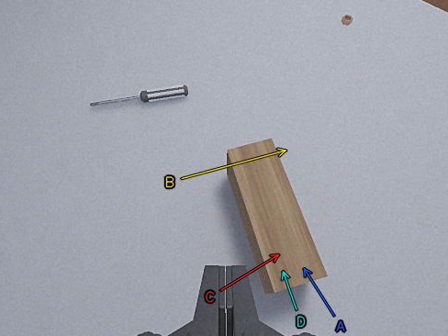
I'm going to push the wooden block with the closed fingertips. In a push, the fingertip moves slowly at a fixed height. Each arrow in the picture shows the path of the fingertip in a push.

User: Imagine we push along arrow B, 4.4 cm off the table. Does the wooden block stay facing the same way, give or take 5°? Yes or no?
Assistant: No
